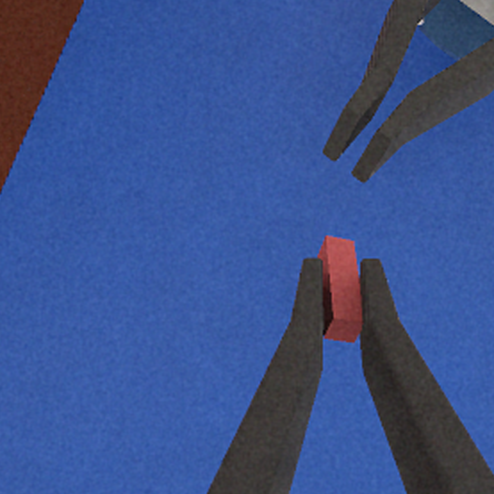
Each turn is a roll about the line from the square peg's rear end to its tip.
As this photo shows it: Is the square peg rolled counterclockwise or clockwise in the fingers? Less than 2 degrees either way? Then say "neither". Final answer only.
Clockwise

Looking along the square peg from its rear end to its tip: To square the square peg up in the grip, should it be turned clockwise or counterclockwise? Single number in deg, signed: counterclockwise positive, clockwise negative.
16.4

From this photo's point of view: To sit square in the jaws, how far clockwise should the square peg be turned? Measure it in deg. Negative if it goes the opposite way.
-16.4

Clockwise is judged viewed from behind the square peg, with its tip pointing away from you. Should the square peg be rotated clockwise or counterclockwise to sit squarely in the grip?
Counterclockwise
